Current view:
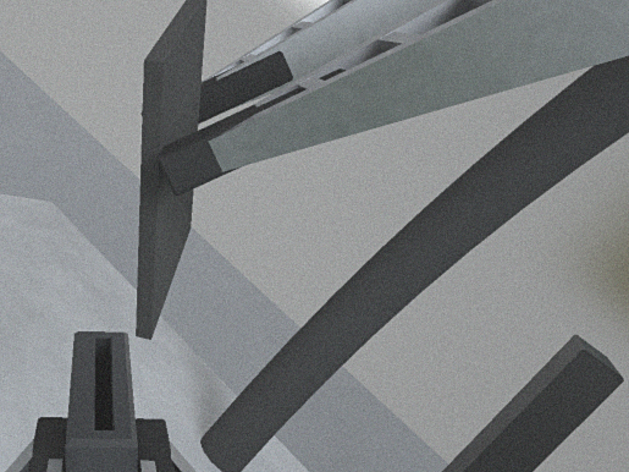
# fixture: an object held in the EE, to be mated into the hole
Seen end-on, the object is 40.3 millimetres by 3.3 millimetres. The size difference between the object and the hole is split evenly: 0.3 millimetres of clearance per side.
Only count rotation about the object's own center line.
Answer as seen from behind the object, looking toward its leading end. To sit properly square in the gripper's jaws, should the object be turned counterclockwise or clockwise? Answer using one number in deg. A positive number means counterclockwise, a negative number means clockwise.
18

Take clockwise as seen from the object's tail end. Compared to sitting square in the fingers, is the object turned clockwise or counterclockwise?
clockwise

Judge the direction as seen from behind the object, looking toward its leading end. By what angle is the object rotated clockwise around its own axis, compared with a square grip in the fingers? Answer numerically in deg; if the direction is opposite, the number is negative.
18

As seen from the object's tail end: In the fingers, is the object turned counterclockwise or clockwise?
clockwise
